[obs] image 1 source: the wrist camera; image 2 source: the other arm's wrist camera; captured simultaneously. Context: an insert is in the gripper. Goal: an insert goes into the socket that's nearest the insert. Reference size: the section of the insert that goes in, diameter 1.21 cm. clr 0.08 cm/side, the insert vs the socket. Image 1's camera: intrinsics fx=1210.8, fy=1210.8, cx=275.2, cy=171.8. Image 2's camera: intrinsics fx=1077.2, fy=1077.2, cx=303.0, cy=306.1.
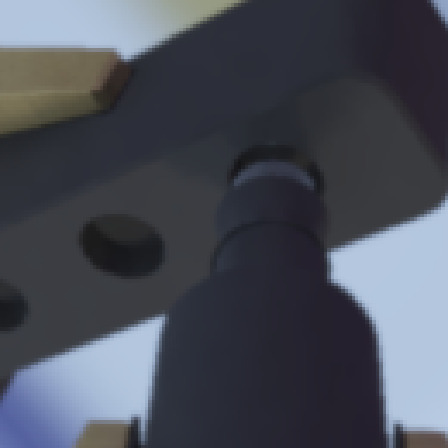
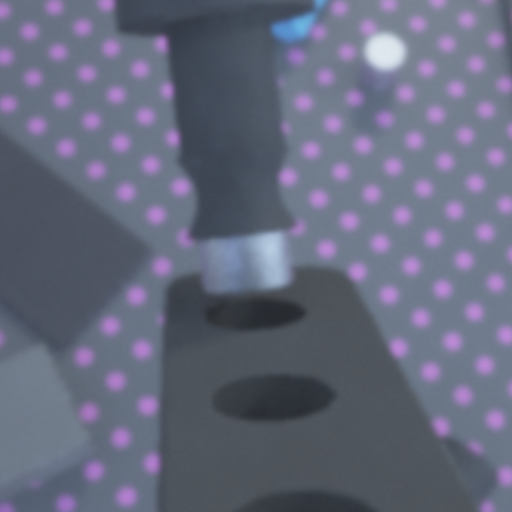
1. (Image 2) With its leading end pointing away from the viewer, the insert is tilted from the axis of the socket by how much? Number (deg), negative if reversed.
-10

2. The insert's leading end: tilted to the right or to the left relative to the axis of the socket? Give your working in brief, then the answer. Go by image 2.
Leading end at (249, 286)
30 mm back along its center line: (222, 61)
If it were straight, that would be at (239, 60)
The difference has a component of 17.4 px to the left
At about 7.74 px/mm, that's 17.4 / 7.74 = 2.2 mm
Its back end leans asin(2.2 / 30) = 4° that way, so its leading end points to the right
Answer: Right
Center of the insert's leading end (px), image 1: (273, 195)
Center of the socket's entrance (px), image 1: (276, 182)
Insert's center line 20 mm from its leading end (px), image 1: (270, 278)
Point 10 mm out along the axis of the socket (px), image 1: (267, 228)
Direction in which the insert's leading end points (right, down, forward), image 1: [0.01, -0.52, 0.86]
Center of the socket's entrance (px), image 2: (254, 313)
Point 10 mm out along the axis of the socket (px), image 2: (251, 242)
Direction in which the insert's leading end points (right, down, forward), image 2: [0.11, 0.98, 0.14]
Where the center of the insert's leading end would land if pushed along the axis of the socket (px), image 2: (250, 312)
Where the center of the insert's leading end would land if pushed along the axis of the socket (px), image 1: (276, 178)
